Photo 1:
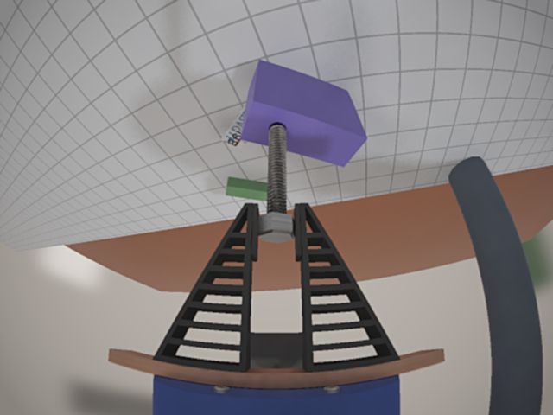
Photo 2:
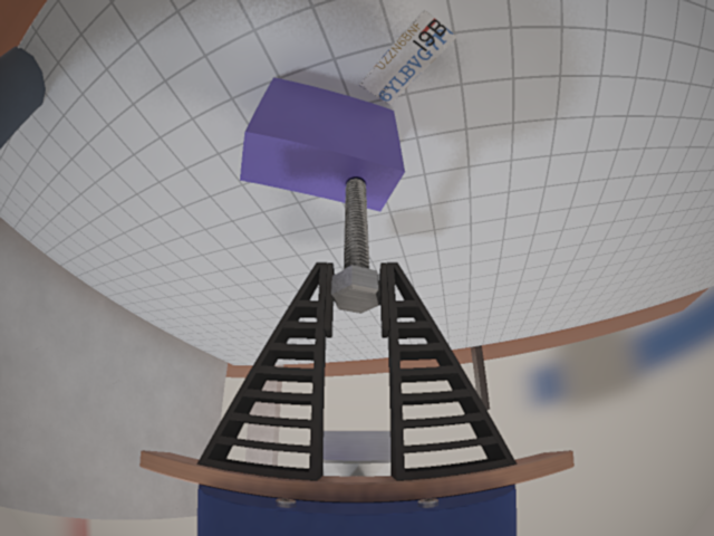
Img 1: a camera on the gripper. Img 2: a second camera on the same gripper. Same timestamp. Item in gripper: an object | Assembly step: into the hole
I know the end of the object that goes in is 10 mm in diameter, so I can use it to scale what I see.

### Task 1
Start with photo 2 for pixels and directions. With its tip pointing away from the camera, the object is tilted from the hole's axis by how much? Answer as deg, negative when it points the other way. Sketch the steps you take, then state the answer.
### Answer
If it were straight, the object would be seen about 43° from end-on
It's seen about 36° from end-on
Its rear end leans 43 - 36 = 7° nearer to the camera, so its tip points further from the camera
Answer: +7
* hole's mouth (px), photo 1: [277, 128]
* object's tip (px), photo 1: [277, 130]
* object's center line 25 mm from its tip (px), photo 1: [277, 164]
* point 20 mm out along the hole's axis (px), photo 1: [277, 152]
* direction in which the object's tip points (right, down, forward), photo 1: [0.01, -0.90, 0.43]
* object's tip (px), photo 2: [355, 186]
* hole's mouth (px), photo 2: [355, 184]
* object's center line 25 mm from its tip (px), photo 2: [356, 221]
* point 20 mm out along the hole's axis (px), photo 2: [355, 214]
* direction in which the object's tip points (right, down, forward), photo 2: [-0.01, -0.77, 0.63]
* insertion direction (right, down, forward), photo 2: [0.00, -0.84, 0.54]
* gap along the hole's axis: 1.7 mm
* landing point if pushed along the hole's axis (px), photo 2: [355, 184]
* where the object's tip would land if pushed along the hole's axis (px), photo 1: [277, 128]
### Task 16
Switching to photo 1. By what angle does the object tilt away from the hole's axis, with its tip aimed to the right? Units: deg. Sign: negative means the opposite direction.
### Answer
+1
